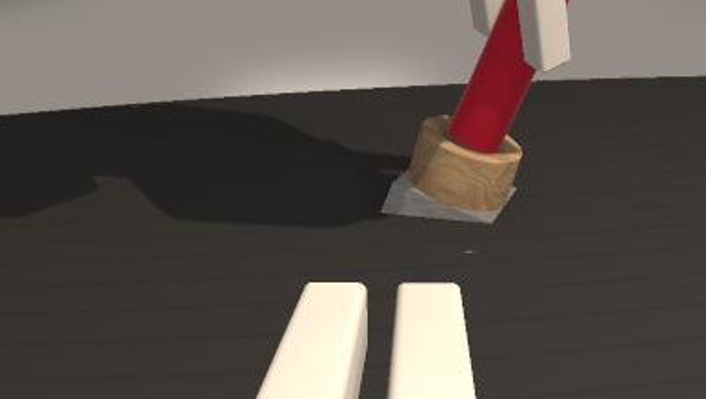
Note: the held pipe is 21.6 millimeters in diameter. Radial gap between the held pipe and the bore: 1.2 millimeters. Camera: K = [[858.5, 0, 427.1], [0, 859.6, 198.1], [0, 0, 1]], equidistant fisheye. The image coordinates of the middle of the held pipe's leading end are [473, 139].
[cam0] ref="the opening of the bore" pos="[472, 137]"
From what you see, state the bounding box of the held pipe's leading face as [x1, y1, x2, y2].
[448, 125, 498, 153]
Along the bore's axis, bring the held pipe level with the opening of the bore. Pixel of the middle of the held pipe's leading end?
[472, 142]
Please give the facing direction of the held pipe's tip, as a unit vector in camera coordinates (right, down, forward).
[-0.38, 0.84, 0.39]
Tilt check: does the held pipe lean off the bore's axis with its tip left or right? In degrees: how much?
Left, 7 deg
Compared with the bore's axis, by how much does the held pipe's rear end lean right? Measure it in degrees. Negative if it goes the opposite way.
7
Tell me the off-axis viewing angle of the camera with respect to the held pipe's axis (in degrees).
72 deg
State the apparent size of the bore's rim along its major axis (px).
60 px
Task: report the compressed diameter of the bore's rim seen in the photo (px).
21 px
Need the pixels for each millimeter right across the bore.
2.5
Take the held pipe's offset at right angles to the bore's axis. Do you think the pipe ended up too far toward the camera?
Yes
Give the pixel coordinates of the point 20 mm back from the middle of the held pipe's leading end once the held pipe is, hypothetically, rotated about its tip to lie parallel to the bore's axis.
[488, 92]
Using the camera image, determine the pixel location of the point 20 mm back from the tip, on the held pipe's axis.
[494, 94]
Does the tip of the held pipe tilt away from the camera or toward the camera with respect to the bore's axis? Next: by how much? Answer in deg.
Toward, 2 deg
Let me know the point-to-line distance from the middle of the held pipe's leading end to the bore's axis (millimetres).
6 mm
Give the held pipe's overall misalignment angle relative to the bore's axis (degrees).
7 deg
